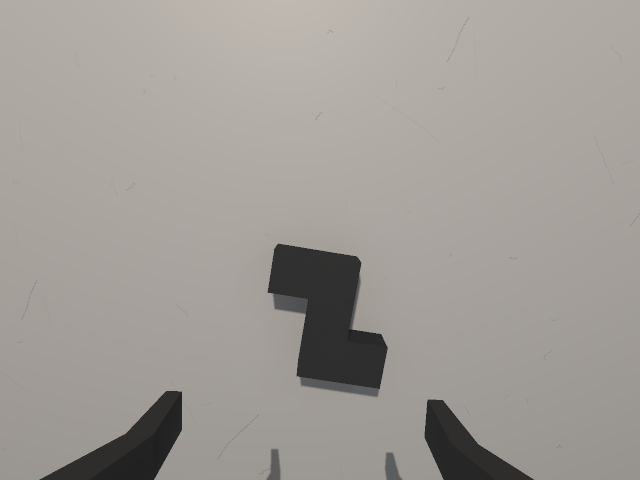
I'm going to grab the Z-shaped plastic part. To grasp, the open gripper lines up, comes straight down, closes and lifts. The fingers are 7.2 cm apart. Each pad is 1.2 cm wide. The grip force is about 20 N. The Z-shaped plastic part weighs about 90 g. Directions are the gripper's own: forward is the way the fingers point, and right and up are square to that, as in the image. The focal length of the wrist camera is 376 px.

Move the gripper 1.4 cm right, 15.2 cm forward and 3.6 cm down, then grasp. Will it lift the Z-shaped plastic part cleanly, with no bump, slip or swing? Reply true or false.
false

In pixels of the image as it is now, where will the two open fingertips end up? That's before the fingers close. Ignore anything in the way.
(276, 335) and (377, 338)

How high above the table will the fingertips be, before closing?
0.7 cm
